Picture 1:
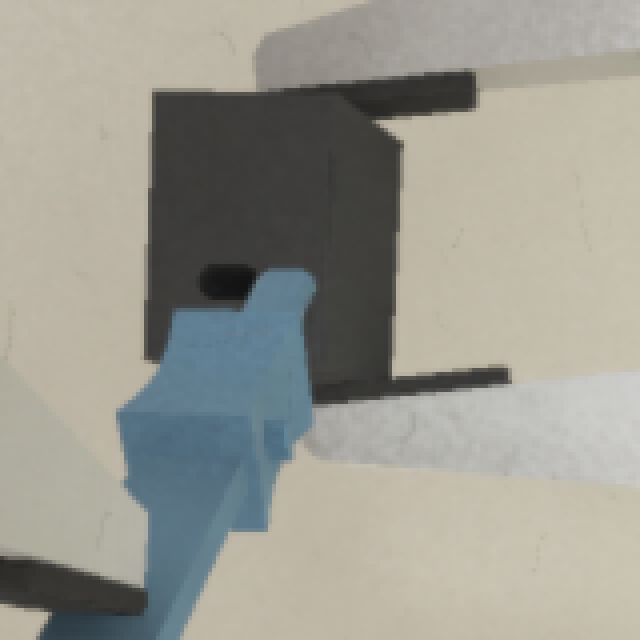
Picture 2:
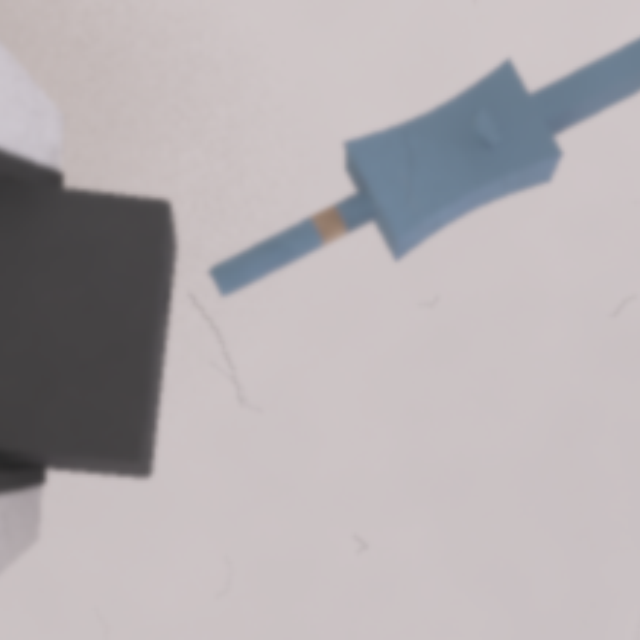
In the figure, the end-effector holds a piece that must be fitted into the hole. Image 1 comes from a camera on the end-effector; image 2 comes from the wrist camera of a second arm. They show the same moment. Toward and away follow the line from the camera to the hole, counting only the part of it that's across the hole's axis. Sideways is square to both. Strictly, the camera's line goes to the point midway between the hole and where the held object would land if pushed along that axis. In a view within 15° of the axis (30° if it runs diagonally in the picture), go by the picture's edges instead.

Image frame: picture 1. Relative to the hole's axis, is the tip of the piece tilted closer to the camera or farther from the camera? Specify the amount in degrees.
Farther, 18°
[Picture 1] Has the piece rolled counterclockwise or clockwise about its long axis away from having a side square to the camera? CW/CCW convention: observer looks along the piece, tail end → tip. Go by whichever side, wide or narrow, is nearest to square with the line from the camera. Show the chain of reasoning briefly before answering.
Across its tip, its midline runs from (264, 280) to (313, 282)
Square to the camera, that would run from (266, 269) to (311, 293)
So it's rolled about 31° counterclockwise
Answer: Counterclockwise
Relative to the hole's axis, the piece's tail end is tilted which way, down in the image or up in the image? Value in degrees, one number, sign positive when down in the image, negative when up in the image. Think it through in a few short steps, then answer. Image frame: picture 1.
Tip at (288, 281)
30 mm back along its center line: (172, 513)
If it were straight, that would be at (102, 197)
The difference has a component of 266.6 px down in the image
At about 18.1 px/mm, that's 266.6 / 18.1 = 14.7 mm
Its tail end leans asin(14.7 / 30) = 29° that way, so its tip points up in the image
Answer: 29
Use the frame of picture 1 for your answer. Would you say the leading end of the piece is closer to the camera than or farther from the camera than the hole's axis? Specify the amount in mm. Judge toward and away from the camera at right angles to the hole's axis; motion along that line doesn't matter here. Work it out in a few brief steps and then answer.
Picture 1: tip at (288, 281), hole at (228, 282)
Picture 2: tip at (214, 284), hole at (167, 297)
Let g be the gap along the axis, d the offset away from picture 1's camera, and s the offset downward in picture 1
s ≈ -1.7 mm
In picture 1 it looks -3.7 mm out along the axis: 0.38 g + 0.92 d + 0.01 s = -3.7
In picture 2 it looks 3.1 mm out along the axis: 1.0 g + 0.05 d + 0.03 s = 3.1
Solving: g = 3.4 mm, d = -5.4 mm
Answer: Closer, 5.4 mm
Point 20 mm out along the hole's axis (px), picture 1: (108, 232)
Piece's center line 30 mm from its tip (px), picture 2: (585, 93)
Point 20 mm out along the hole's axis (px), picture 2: (437, 327)
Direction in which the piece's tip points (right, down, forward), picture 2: [-0.87, 0.47, -0.12]
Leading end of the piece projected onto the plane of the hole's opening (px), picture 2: (165, 278)
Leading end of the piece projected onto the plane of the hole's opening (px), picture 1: (305, 289)
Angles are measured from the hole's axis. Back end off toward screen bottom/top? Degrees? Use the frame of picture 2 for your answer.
Toward screen top, 34°
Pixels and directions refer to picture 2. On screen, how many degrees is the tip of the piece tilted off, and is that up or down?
34°, down
